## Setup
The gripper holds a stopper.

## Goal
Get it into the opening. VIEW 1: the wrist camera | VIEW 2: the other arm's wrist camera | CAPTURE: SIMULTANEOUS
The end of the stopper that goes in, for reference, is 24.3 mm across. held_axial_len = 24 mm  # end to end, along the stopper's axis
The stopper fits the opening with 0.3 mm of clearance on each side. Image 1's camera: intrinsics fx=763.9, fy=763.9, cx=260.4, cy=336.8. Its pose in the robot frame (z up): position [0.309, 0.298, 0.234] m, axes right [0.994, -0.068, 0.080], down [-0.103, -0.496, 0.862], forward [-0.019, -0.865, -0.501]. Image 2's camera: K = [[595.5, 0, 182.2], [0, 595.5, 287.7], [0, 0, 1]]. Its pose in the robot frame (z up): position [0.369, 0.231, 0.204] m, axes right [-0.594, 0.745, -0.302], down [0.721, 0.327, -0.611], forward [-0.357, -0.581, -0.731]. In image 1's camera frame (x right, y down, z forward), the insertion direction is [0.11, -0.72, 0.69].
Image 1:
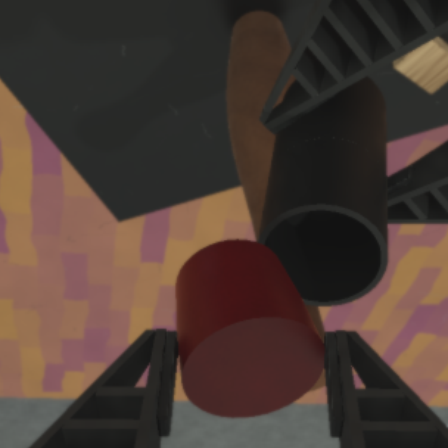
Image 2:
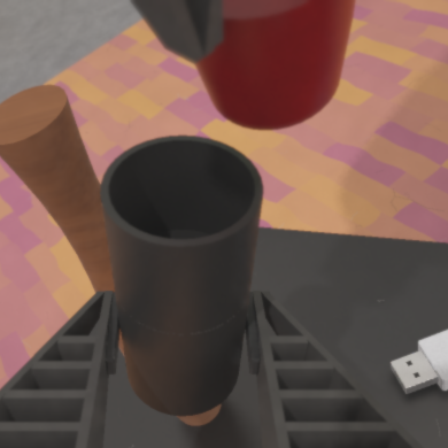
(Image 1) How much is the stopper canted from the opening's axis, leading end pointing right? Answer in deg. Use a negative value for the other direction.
-18

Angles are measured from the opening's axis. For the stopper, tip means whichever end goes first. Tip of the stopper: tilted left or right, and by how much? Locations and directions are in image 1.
Left by 18°

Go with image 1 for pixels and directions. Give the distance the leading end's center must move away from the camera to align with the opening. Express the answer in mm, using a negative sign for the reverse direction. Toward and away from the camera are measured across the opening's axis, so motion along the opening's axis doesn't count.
2.7

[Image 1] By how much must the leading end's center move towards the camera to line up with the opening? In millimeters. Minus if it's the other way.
-2.7

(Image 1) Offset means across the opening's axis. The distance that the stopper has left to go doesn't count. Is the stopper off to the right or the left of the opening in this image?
The left

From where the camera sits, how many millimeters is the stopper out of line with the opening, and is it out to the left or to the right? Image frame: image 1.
17.8 mm, to the left

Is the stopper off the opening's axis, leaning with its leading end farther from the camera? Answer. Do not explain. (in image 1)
Yes

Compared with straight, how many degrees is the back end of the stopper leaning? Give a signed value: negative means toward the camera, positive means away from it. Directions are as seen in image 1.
-2°

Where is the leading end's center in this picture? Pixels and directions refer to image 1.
(229, 282)

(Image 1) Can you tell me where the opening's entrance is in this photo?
(321, 258)

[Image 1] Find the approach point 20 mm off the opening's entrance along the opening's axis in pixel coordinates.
(316, 325)

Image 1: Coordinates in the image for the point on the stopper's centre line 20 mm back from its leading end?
(250, 356)

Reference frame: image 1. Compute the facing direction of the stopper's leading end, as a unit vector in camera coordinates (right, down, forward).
[-0.21, -0.70, 0.68]

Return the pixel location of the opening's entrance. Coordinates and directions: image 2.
(181, 185)

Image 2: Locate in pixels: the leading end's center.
(273, 77)

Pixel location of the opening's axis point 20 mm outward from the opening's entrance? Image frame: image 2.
(181, 81)

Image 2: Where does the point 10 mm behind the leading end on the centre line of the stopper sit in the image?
(267, 28)

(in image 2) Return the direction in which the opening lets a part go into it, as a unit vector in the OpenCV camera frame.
[0.00, 0.62, 0.78]

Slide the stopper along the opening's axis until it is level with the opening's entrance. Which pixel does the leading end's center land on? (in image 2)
(264, 148)

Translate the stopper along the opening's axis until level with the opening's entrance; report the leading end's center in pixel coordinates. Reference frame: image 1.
(238, 236)

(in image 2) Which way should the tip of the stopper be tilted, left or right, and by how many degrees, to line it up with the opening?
Left, 11 degrees

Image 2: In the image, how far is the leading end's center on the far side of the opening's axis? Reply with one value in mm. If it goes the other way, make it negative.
11.3

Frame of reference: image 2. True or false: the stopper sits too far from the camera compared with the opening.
True

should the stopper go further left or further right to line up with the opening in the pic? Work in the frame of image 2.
further left

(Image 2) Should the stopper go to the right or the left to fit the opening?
It should go to the left.
